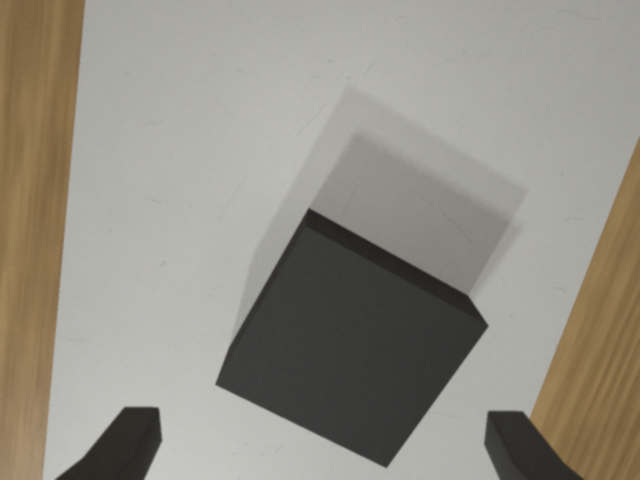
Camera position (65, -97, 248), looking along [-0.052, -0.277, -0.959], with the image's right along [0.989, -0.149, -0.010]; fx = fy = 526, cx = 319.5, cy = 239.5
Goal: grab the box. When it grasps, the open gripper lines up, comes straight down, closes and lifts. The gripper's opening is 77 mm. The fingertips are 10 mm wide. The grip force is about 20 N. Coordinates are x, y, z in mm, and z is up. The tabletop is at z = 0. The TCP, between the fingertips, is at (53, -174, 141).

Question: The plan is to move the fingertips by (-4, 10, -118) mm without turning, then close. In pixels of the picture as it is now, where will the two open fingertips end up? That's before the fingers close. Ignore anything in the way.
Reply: (227, 244) and (399, 245)

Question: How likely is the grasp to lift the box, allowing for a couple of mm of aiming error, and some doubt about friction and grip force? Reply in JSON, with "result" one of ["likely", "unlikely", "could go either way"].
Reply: {"result": "unlikely"}

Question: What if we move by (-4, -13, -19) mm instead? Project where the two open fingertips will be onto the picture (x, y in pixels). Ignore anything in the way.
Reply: (179, 423) and (455, 427)

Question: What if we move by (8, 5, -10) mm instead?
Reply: (200, 380) and (504, 383)

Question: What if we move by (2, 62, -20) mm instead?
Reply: (132, 155) and (452, 157)

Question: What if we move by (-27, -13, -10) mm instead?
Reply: (86, 457) and (376, 460)

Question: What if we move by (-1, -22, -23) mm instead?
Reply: (198, 439) and (462, 442)

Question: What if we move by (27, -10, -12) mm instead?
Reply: (282, 416) and (577, 420)
